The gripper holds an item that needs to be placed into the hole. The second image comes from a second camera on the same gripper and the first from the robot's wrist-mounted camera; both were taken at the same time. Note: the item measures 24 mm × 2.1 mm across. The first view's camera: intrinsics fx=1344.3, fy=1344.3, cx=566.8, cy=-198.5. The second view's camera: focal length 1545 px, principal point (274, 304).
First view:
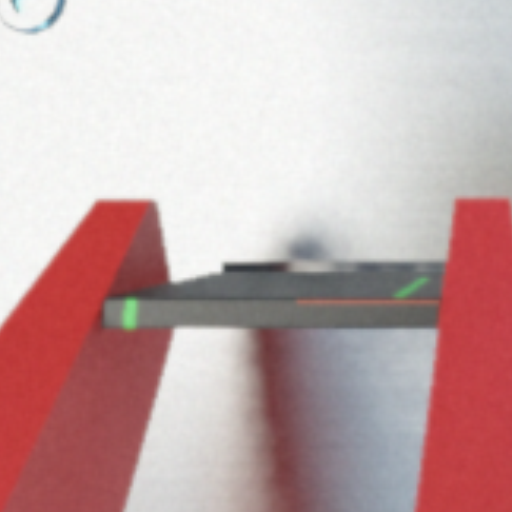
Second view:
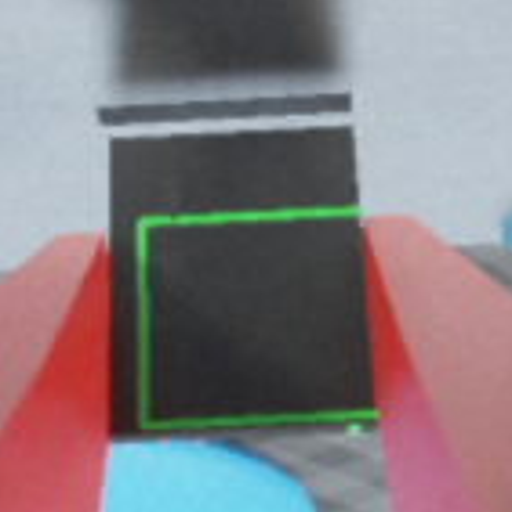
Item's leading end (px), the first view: (341, 283)
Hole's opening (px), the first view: (352, 280)
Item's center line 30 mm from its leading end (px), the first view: (277, 311)
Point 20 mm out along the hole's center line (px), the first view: (315, 297)
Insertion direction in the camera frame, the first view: [0.00, 0.27, 0.96]
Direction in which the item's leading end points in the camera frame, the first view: [-0.01, 0.28, 0.96]
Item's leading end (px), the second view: (232, 135)
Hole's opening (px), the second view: (225, 109)
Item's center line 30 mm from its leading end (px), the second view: (242, 414)
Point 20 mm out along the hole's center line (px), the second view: (231, 286)
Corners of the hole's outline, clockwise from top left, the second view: (95, 106), (352, 92), (352, 112), (99, 126)
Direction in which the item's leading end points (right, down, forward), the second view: [-0.04, -0.89, 0.45]
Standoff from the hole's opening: 3.1 mm
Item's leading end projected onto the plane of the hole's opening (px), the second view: (231, 109)
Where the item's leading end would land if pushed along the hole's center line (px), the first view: (346, 281)
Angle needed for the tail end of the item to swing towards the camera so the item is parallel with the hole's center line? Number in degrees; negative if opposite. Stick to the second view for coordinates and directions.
0
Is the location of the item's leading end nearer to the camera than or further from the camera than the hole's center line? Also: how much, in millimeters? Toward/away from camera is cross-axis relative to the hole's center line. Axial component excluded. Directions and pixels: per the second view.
0.0 mm
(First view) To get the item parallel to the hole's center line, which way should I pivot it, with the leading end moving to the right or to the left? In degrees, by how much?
0°
